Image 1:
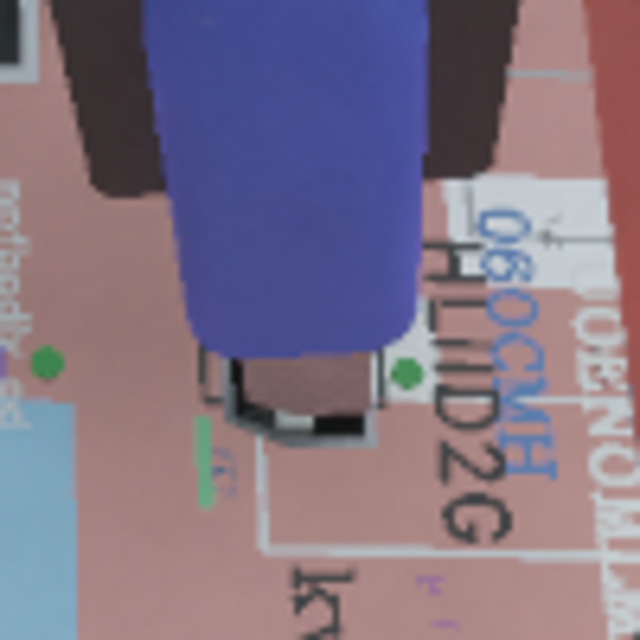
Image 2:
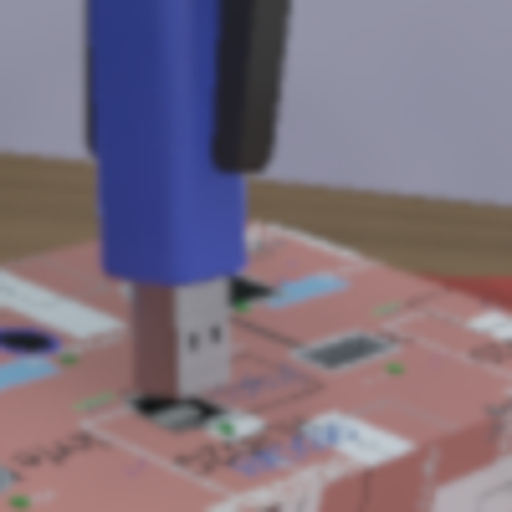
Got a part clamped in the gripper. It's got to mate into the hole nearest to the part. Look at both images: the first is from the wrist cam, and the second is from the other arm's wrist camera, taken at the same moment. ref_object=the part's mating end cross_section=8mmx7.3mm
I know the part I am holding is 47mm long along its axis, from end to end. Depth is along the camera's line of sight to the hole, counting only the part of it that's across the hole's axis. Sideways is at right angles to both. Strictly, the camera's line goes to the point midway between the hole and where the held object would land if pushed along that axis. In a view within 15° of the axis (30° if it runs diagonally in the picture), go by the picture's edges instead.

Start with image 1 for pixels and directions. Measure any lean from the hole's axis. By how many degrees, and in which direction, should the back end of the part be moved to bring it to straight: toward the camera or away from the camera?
5.0°, away from the camera
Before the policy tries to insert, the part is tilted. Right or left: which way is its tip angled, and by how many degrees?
Right, 11.0 degrees
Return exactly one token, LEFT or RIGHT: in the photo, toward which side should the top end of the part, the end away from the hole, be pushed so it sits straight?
RIGHT
